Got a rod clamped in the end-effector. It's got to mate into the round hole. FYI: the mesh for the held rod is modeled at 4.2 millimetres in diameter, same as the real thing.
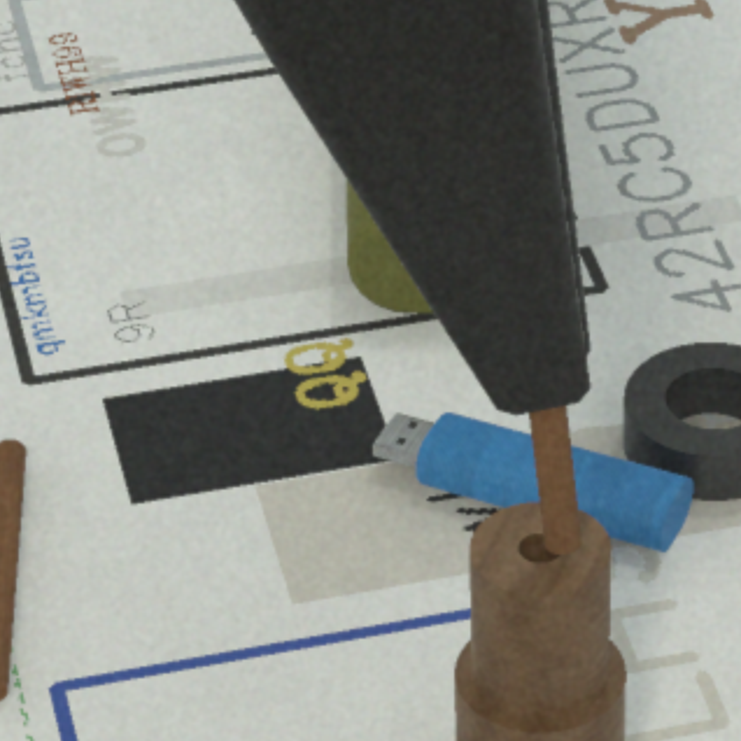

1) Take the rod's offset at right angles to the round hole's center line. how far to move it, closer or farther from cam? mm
farther, 1.7 mm
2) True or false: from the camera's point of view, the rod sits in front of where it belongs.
True
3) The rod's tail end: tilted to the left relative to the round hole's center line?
yes
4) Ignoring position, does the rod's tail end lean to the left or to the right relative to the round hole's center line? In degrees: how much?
left, 5°
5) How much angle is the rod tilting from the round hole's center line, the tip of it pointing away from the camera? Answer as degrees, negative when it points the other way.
0
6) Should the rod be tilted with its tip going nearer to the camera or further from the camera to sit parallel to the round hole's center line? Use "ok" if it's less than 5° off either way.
ok
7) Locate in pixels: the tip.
[563, 542]
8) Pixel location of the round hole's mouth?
[540, 548]
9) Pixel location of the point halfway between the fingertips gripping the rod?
[547, 387]
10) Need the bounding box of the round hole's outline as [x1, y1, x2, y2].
[518, 533, 562, 563]
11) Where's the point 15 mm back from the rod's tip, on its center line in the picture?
[551, 440]
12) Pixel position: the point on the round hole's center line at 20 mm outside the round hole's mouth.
[540, 412]
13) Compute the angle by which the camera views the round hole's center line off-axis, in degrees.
48°
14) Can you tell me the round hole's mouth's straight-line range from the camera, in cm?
42.5 cm
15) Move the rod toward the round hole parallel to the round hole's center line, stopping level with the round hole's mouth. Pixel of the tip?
[563, 558]
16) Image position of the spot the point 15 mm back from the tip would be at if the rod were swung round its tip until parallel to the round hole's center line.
[563, 440]
